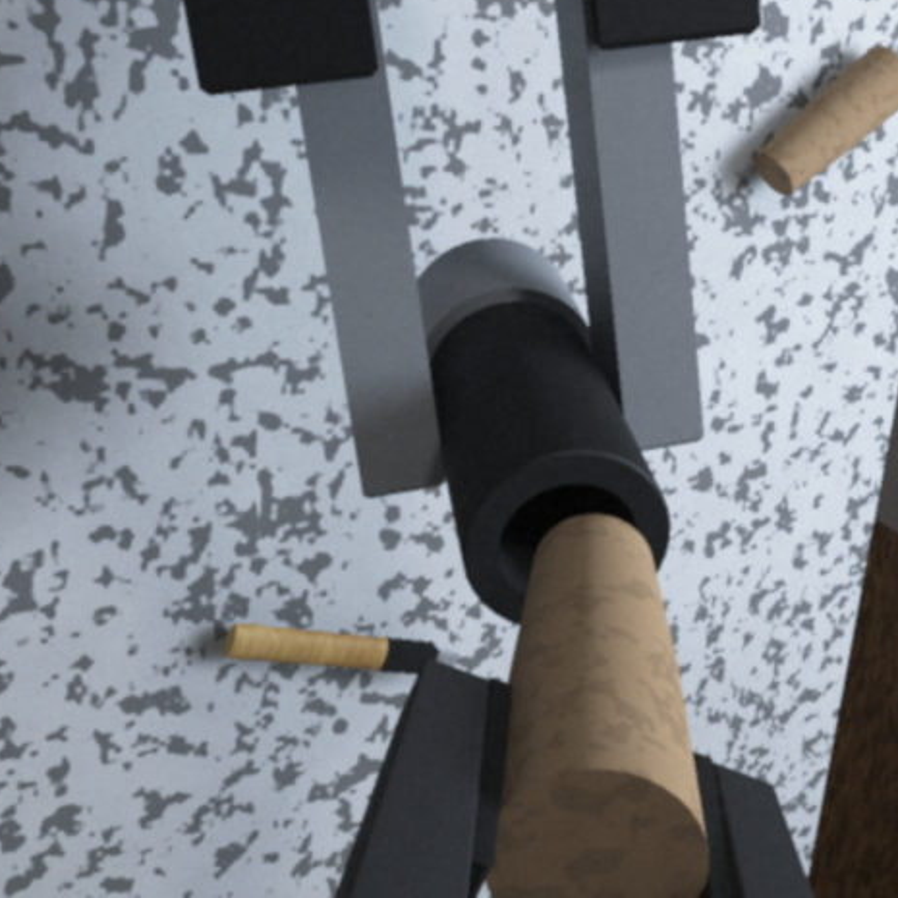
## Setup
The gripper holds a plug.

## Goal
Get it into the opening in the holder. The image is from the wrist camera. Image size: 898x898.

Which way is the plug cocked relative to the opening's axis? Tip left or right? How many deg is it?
Right, 10°
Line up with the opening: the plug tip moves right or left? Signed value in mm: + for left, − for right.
+1.8
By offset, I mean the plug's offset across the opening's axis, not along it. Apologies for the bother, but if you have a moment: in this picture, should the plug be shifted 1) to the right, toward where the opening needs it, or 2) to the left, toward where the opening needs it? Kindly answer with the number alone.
2
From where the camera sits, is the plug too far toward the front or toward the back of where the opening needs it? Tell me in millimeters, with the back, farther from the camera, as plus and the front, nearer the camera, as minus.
-2.2 mm
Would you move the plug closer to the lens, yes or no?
No
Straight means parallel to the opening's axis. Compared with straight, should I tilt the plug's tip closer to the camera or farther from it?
Closer to the camera.
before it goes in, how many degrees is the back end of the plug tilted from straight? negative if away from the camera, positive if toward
+9°
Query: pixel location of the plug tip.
(593, 568)
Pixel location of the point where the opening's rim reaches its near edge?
(548, 488)
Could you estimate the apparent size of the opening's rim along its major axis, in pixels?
142 px
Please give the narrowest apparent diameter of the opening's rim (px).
115 px
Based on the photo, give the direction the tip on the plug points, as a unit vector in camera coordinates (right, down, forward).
[0.00, -0.31, 0.95]
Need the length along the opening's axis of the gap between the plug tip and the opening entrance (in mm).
8.8 mm
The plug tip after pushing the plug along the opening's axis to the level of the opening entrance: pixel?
(577, 525)
